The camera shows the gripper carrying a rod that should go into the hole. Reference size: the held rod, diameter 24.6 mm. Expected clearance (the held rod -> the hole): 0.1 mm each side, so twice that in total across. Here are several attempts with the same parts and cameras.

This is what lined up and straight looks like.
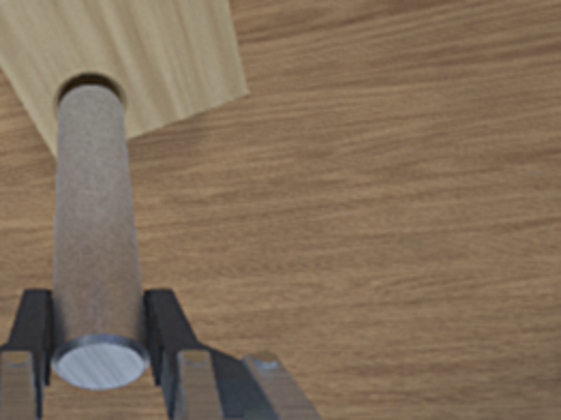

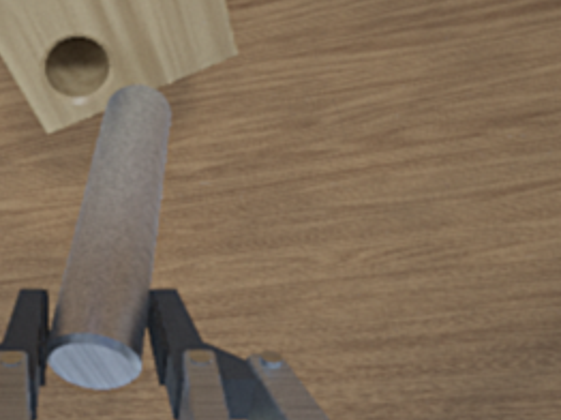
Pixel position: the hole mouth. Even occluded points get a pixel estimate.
[77, 70]
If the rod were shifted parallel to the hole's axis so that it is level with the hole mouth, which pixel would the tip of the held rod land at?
[133, 91]
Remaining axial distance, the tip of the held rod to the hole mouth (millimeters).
14 mm

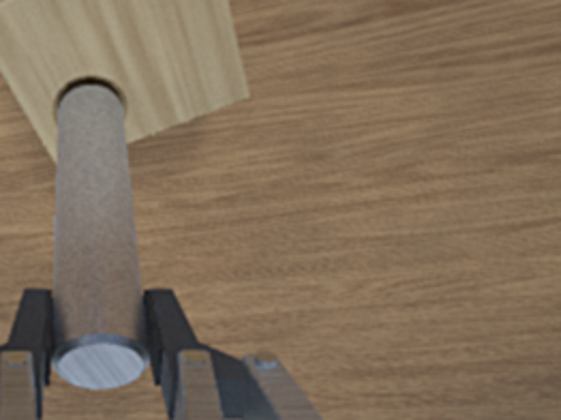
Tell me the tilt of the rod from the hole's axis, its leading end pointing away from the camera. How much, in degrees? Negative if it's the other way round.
-1
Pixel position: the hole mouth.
[90, 110]
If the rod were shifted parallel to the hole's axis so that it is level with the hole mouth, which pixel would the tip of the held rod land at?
[90, 110]
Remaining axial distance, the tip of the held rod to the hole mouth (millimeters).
2 mm

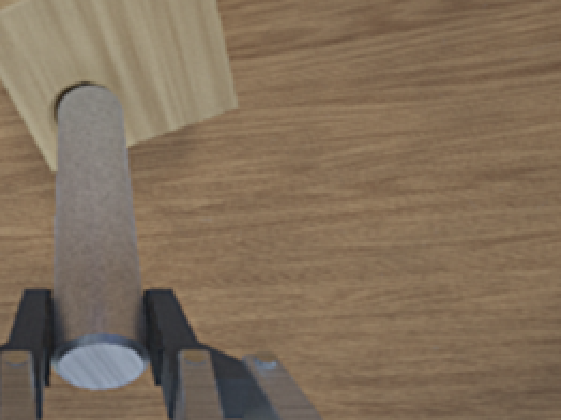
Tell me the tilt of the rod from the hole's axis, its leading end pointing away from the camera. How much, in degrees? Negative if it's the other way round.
-1
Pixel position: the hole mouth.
[84, 115]
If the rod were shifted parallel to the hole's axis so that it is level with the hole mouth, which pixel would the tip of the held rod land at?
[89, 103]
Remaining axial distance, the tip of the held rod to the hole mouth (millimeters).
6 mm

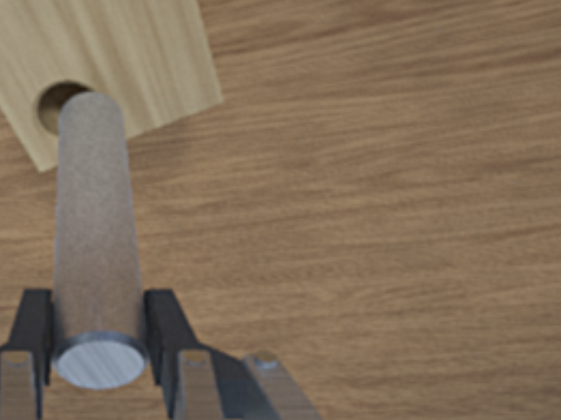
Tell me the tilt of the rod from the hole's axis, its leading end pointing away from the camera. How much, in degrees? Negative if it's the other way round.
0
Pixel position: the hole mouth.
[68, 114]
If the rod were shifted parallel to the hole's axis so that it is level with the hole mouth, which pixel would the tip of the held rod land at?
[90, 111]
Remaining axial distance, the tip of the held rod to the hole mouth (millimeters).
6 mm

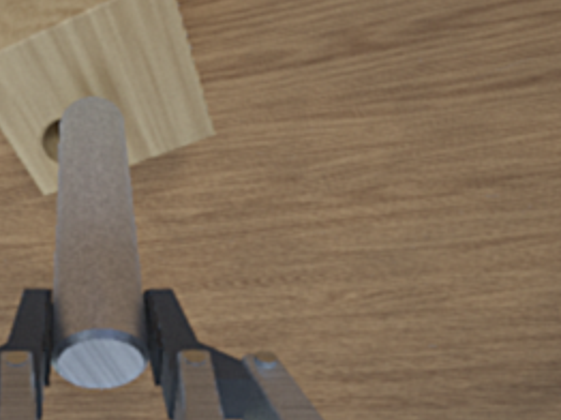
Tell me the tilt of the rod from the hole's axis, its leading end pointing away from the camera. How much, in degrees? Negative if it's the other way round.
3
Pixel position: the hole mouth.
[71, 145]
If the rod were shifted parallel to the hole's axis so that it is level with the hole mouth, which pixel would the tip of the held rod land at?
[91, 108]
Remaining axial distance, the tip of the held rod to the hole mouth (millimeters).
10 mm

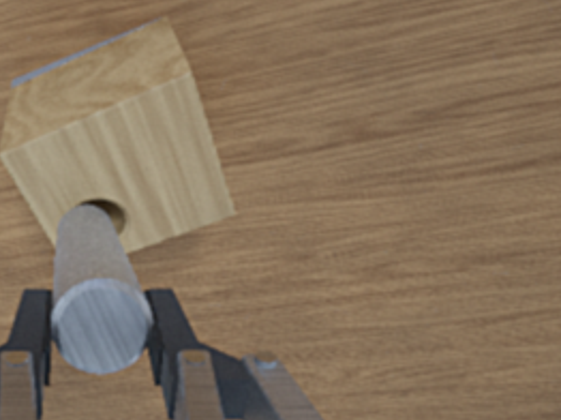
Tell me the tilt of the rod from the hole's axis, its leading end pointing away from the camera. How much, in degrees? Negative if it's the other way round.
24
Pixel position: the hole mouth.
[98, 225]
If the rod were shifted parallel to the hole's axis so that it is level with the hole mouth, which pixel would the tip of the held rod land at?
[84, 224]
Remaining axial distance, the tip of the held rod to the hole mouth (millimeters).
6 mm

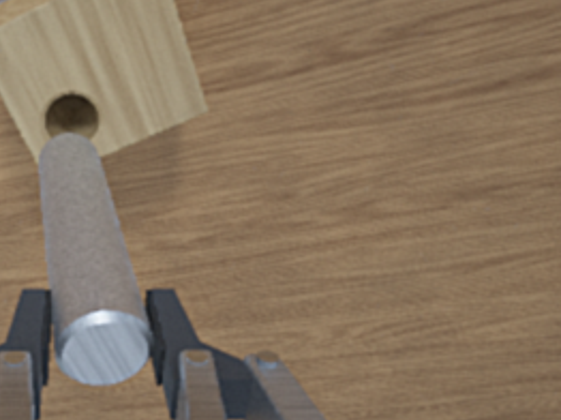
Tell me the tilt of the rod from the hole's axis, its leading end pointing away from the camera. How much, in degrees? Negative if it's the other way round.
0
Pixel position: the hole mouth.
[72, 123]
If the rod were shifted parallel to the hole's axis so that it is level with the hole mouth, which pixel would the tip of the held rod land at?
[68, 132]
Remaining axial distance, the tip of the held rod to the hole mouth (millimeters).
Unclear from this far: about 14 to 40 mm. A closer look would help.
